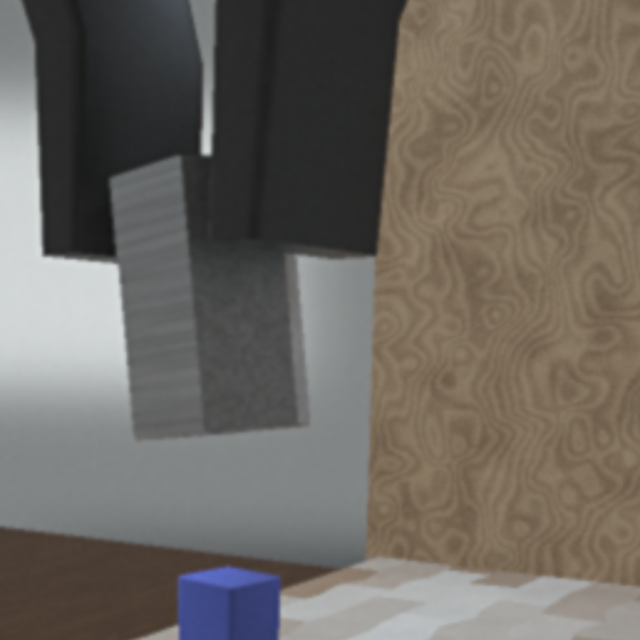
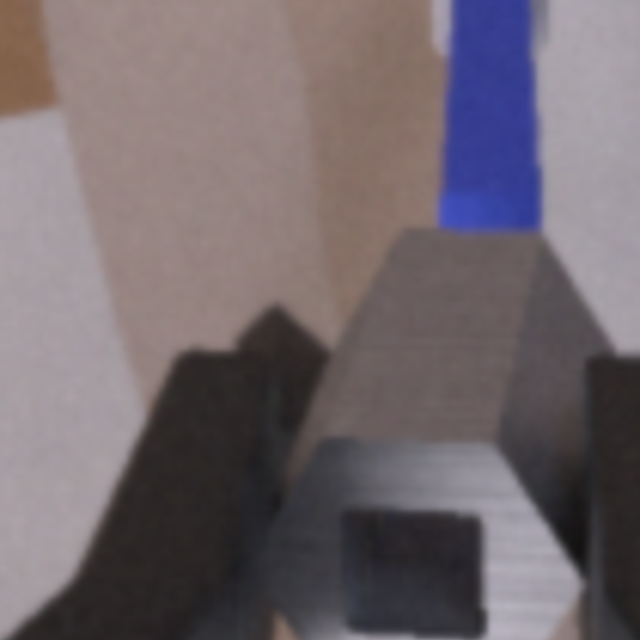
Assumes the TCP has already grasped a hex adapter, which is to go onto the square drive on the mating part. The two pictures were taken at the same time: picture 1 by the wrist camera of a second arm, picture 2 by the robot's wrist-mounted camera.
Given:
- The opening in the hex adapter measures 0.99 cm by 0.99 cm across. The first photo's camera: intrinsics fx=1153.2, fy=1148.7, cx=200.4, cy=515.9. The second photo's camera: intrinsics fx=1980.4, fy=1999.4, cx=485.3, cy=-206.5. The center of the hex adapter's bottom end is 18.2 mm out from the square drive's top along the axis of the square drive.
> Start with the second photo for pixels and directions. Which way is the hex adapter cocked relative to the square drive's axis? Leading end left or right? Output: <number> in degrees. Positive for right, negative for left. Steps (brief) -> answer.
Leading end at (476, 340)
30 mm back along its center line: (417, 558)
If it were straight, that would be at (473, 559)
The difference has a component of 55.5 px left
At about 14.47 px/mm, that's 55.5 / 14.47 = 3.8 mm
Its tail end leans asin(3.8 / 30) = 7° that way, so its leading end points right
So: 7

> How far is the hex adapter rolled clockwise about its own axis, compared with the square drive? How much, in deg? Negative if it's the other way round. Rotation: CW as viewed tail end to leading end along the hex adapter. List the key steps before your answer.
Across its leading end, its midline runs from (347, 335) to (606, 345)
Matched to the square drive, that would run from (347, 330) to (606, 350)
So it's rolled about 2° counterclockwise
So: -2

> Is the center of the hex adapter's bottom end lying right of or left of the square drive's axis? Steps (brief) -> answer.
Leading end at (476, 340), square drive at (490, 241)
Gap along the axis ≈ 18.2 mm
Pushed straight on, it lands at (477, 241)
Its miss has a component of 13.3 px left
Scale that way ≈ 10.79 px/mm
Offset = 13.3 / 10.79 = 1.2 mm
So: left

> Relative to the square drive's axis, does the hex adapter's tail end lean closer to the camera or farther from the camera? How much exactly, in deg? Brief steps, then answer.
If it were straight, the hex adapter would be seen about 29° from end-on
It's seen about 30° from end-on
Its tail end leans 30 - 29 = 1° farther from the camera, so its leading end points closer to the camera
So: farther, 1°
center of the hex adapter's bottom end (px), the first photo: (224, 433)
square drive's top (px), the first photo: (229, 577)
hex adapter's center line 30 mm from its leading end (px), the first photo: (203, 191)
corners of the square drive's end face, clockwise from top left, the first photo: (176, 576), (228, 567), (282, 577), (231, 588)
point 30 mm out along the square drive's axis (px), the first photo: (232, 337)
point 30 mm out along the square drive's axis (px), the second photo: (490, 417)
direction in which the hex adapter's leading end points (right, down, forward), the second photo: [0.13, -0.24, 0.96]
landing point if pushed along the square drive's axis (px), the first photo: (222, 575)

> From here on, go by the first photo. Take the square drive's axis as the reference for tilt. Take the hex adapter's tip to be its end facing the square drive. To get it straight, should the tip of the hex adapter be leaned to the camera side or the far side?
Lean it 5° to the far side.

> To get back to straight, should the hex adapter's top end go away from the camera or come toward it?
Toward

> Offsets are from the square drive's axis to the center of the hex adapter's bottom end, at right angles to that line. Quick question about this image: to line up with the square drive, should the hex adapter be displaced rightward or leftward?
It should be displaced rightward.
